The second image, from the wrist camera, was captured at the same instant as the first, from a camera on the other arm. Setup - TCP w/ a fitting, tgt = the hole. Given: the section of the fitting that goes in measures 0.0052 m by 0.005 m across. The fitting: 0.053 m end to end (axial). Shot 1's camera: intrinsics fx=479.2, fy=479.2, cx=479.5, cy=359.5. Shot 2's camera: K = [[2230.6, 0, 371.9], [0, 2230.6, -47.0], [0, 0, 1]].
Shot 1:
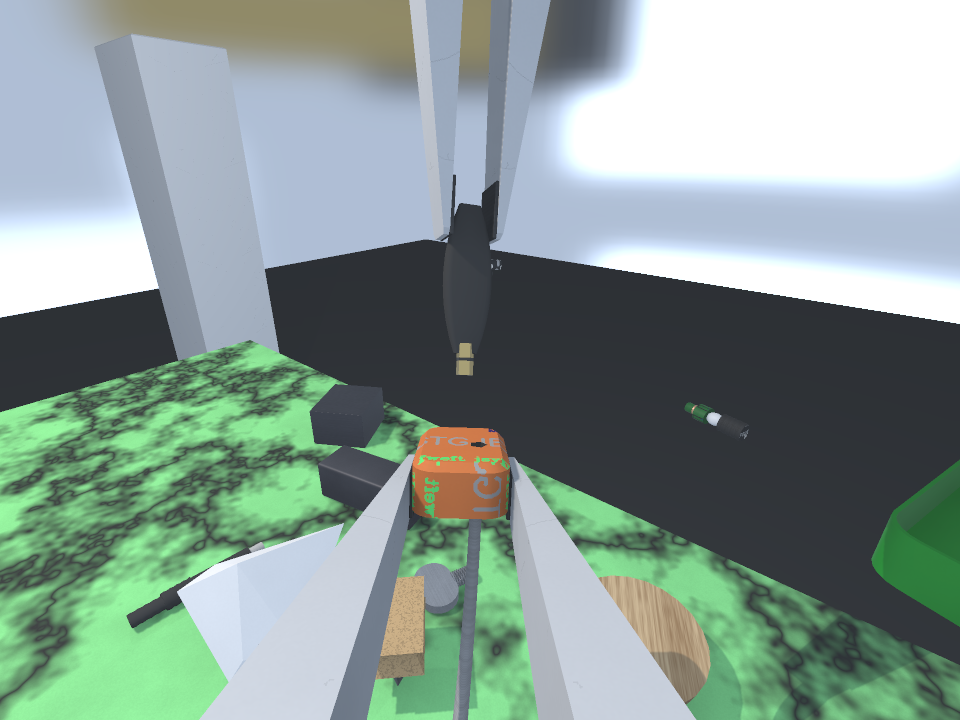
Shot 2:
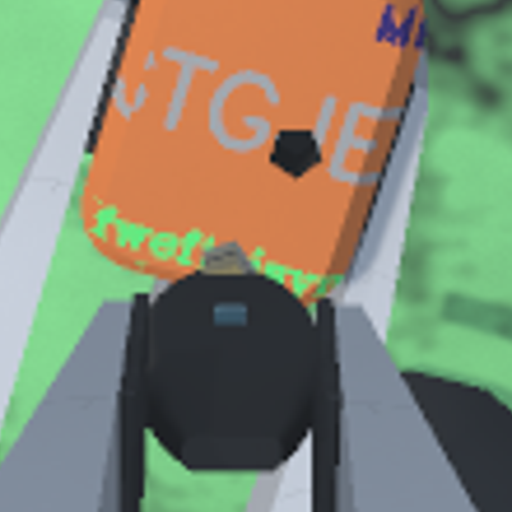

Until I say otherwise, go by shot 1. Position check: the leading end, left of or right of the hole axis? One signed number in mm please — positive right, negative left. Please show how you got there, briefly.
Leading end at (464, 375), hole at (478, 444)
Gap along the axis ≈ 23.1 mm
Pushed straight in, it lands at (461, 447)
Its miss has a component of 16.1 px left
Scale that way ≈ 3.16 px/mm
Offset = 16.1 / 3.16 = 5.1 mm
Answer: -5.1

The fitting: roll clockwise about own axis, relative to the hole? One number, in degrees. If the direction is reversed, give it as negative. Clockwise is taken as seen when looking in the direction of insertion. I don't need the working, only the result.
-15

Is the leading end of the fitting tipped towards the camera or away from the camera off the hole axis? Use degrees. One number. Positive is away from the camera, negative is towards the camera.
-11

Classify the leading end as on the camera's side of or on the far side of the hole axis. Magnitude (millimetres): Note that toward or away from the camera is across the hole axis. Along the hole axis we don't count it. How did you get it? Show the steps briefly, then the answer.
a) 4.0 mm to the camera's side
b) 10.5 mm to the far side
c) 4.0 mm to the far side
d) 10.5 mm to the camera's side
Shot 1: leading end at (464, 375), hole at (478, 444)
Shot 2: leading end at (226, 267), hole at (295, 152)
Let g be the gap along the axis, d the offset away from shot 1's camera, and s the offset to the right in shot 1
s ≈ -5.1 mm
In shot 1 it looks 20.7 mm out along the axis: 0.95 g + 0.31 d + 0.01 s = 20.7
In shot 2 it looks 10.8 mm out along the axis: 0.37 g - 0.89 d + 0.25 s = 10.8
Solving: g = 23.1 mm, d = -4.0 mm
Answer: a

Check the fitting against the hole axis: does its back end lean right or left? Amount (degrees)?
0 degrees

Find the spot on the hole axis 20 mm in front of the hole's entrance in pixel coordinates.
(480, 383)

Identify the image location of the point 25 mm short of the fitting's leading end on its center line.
(466, 293)

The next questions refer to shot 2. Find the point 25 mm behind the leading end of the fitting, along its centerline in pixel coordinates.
(228, 342)

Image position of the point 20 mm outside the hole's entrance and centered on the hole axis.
(291, 232)

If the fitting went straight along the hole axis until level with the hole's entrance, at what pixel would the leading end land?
(236, 171)
